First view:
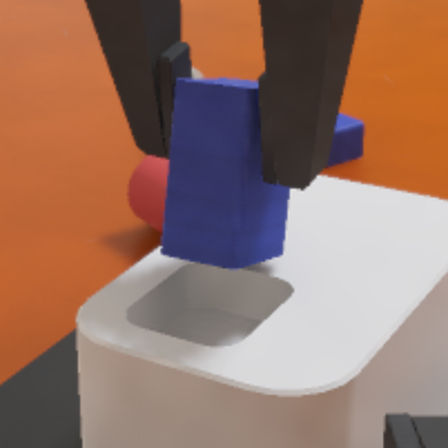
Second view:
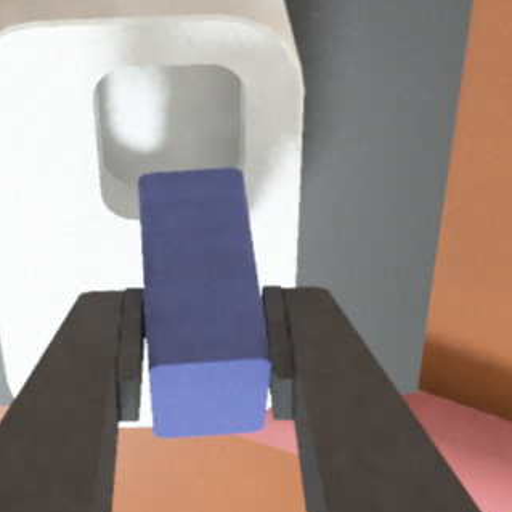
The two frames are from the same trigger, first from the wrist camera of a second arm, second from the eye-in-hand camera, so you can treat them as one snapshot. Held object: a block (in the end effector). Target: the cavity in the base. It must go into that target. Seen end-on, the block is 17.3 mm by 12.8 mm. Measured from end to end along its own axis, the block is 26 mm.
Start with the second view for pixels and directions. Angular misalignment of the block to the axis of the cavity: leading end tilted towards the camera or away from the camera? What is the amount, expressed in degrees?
15.4° towards
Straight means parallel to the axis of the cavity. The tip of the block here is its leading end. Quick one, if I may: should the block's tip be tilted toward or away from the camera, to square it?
Away
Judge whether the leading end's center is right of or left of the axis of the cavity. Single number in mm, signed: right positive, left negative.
2.2
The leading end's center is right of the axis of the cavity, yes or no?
Yes
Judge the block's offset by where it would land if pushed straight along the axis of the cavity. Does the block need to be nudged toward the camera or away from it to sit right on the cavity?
Toward it
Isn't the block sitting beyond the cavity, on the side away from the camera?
Yes
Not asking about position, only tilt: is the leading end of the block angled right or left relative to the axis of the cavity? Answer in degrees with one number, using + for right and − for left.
-2.2
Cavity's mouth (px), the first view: (210, 301)
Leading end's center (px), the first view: (222, 254)
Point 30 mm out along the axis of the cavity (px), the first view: (210, 104)
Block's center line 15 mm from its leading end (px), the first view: (232, 154)
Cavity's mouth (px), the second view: (170, 146)
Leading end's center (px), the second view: (191, 213)
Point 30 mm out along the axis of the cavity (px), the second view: (175, 314)
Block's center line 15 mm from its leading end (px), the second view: (201, 316)
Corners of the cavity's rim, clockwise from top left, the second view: (89, 68), (246, 62), (244, 216), (102, 221)
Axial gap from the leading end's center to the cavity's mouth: 3.7 mm
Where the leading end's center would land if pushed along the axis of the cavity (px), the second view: (190, 195)
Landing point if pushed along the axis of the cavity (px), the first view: (222, 276)
